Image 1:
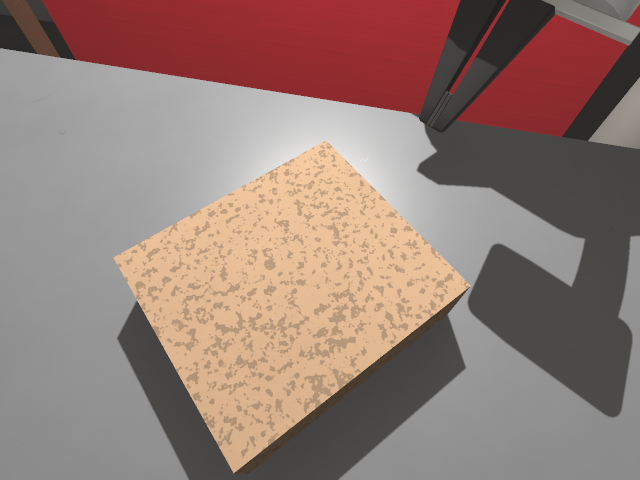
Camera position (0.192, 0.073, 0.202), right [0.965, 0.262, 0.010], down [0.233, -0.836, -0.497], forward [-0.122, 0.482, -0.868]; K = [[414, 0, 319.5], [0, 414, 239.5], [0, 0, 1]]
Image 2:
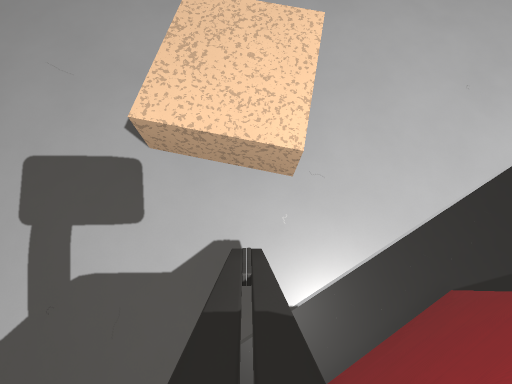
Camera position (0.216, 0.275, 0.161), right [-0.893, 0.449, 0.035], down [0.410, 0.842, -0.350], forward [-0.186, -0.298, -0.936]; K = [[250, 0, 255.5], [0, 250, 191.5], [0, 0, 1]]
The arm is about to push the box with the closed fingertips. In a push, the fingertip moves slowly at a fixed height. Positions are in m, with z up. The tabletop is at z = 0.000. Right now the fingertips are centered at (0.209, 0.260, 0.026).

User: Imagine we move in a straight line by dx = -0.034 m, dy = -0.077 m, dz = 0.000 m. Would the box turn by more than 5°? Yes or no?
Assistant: No

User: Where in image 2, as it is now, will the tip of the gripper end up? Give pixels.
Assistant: (242, 119)

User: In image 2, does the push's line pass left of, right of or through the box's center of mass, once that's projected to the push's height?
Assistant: Through it
